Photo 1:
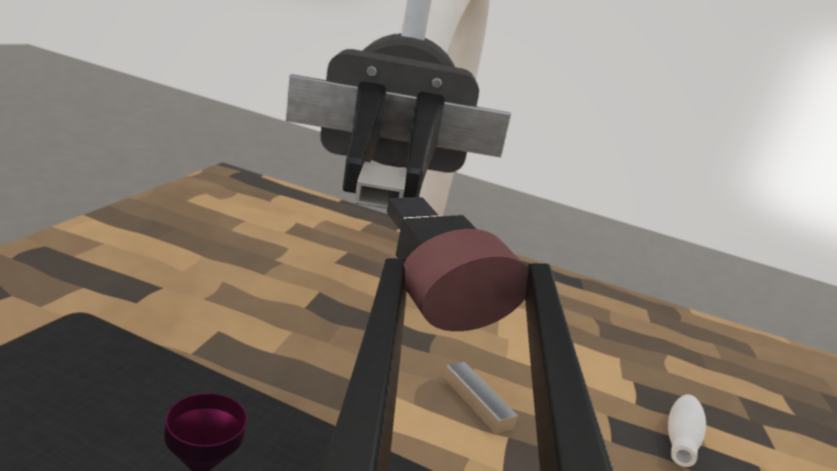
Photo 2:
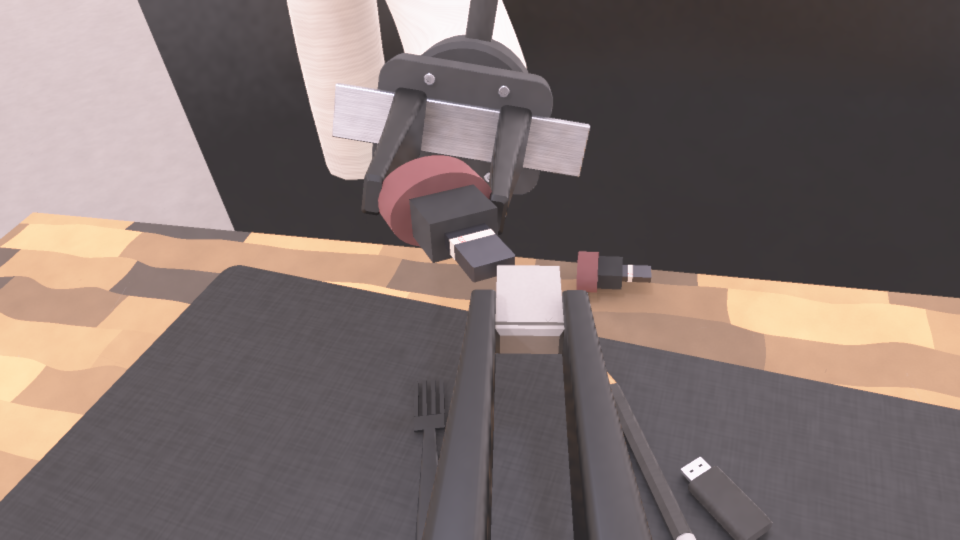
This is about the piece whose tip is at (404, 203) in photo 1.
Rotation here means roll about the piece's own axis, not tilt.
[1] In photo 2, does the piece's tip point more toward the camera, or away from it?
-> toward
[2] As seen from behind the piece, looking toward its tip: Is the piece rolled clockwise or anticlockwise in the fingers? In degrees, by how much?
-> clockwise, 12 degrees
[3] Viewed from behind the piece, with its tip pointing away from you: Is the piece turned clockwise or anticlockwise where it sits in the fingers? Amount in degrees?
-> clockwise, 12 degrees
